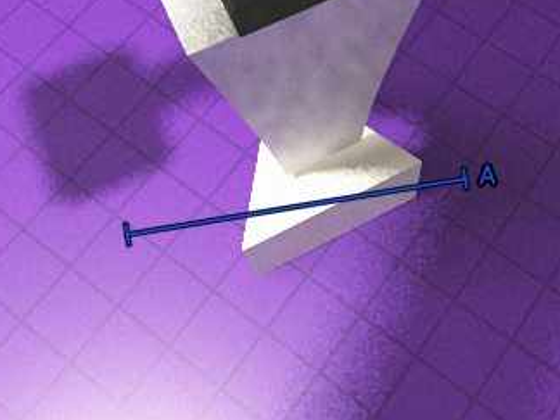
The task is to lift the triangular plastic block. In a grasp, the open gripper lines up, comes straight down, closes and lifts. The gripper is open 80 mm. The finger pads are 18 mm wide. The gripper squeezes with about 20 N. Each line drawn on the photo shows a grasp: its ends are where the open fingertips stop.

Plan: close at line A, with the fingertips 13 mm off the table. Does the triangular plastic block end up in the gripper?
Yes.
